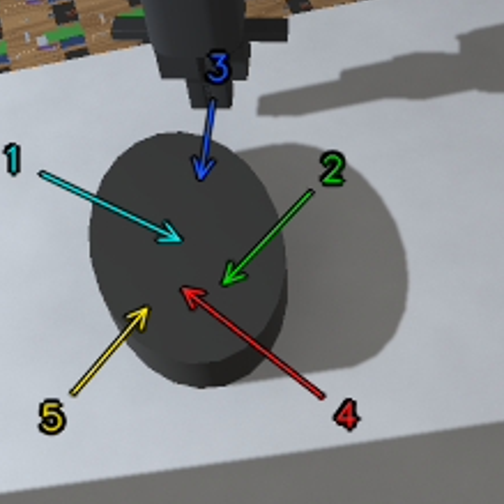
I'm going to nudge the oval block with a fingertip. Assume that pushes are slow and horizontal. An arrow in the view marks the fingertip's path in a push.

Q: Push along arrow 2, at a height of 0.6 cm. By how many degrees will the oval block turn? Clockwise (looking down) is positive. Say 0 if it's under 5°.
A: 29
